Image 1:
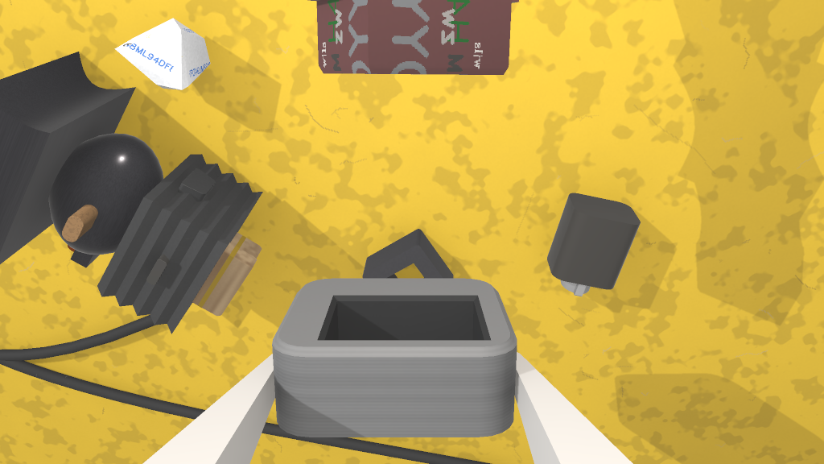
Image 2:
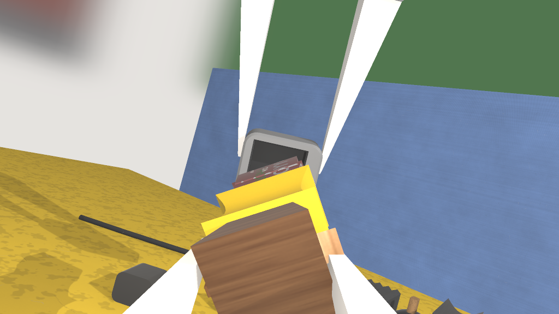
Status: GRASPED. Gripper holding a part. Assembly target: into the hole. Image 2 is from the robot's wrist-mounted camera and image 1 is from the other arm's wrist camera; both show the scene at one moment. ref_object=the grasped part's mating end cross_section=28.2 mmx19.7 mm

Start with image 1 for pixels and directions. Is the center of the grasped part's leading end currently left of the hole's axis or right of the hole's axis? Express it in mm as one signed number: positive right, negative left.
2
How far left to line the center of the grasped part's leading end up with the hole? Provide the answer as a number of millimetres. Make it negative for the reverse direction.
2
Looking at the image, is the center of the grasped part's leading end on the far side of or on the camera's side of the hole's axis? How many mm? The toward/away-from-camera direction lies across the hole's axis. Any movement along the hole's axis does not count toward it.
Camera's side, 2 mm
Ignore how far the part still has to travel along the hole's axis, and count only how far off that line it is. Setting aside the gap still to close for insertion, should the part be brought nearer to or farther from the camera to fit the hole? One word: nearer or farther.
farther
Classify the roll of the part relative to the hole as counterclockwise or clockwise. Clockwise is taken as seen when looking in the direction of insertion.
Counterclockwise
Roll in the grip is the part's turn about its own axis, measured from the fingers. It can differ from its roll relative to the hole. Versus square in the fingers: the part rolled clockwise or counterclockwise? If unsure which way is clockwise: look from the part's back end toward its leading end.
Counterclockwise
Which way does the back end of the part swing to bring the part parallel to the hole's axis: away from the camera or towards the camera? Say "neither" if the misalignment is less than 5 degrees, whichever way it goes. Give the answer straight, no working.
neither
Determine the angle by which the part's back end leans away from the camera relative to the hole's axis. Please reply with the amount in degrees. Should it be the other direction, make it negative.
0
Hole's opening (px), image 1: (404, 315)
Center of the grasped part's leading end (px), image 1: (412, 74)
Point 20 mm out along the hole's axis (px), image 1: (404, 219)
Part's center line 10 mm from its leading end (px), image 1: (413, 15)
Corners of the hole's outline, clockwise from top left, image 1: (337, 297), (473, 297), (485, 338), (323, 338)
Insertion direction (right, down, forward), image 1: [0.00, 0.97, 0.25]
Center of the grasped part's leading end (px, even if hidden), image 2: (274, 184)
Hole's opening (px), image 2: (276, 164)
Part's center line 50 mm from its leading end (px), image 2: (271, 224)
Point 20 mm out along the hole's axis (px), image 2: (276, 173)
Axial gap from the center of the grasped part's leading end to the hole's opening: 47 mm
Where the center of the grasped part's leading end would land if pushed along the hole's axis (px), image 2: (274, 161)
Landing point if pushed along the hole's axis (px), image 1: (412, 319)
